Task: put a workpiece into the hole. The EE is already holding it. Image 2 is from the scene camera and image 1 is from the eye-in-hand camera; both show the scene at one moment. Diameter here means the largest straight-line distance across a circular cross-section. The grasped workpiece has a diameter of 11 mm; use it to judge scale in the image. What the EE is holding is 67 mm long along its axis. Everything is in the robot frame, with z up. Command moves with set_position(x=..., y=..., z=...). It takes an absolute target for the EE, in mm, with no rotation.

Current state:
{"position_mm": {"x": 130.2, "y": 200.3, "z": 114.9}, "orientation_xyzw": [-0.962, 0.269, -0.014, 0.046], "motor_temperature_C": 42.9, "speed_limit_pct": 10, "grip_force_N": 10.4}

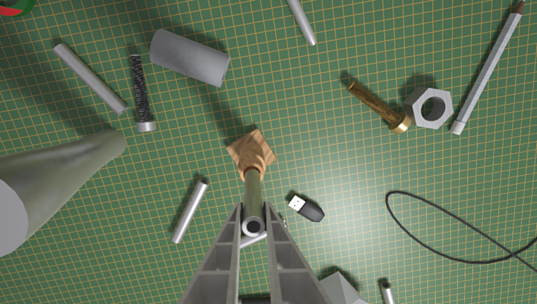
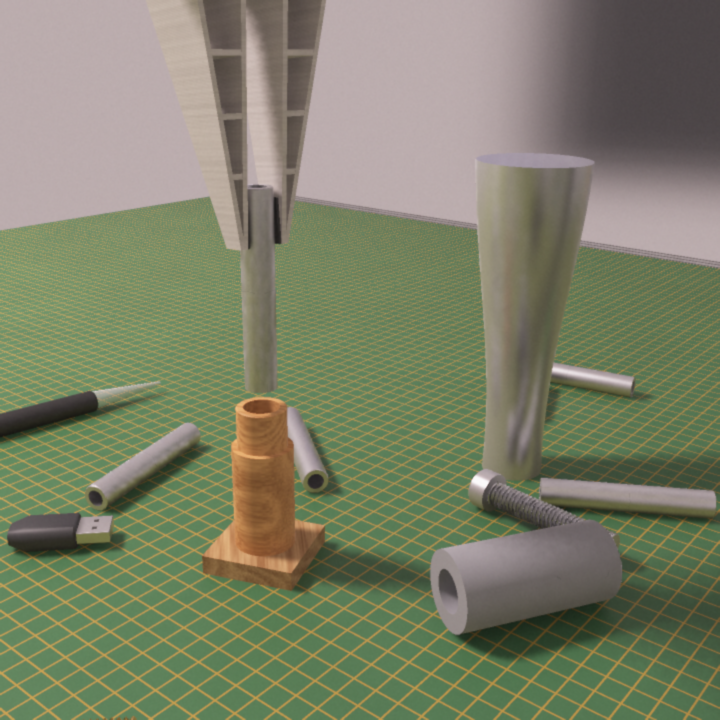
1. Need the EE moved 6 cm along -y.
set_position(x=130.2, y=140.3, z=114.9)
